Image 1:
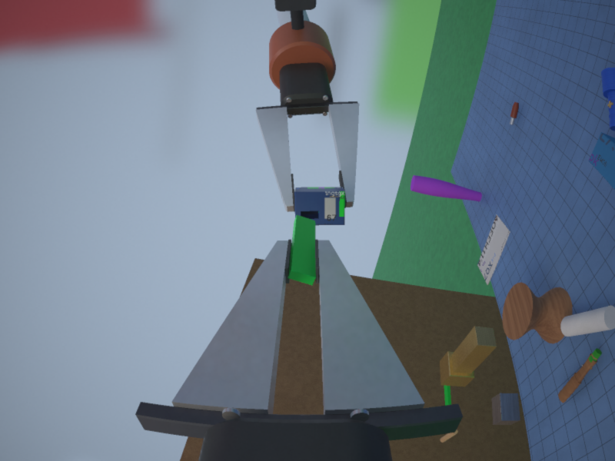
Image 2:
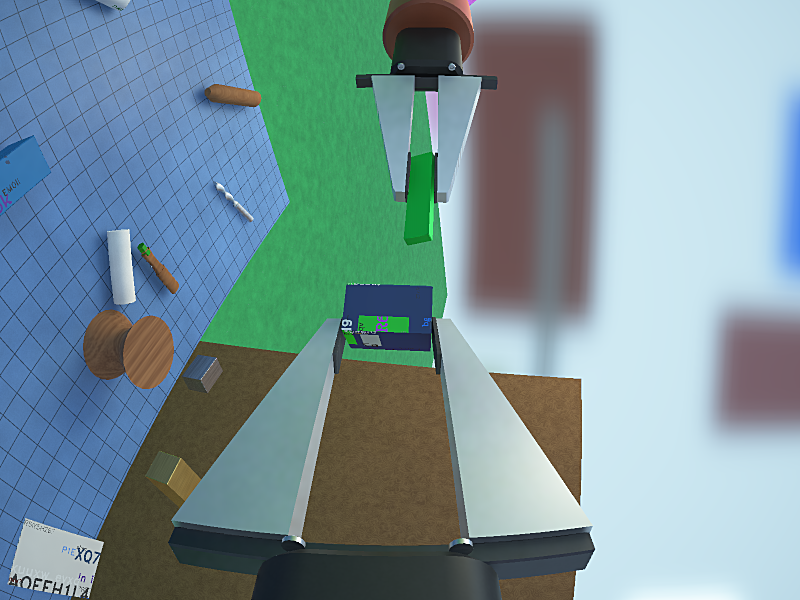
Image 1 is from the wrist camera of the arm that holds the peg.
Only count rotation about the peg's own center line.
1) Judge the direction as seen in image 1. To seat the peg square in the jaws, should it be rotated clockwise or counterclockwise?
Counterclockwise

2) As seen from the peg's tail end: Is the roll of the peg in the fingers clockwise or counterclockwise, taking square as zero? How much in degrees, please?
Clockwise, 20.2°

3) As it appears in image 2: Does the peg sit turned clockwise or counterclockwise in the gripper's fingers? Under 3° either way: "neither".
Counterclockwise
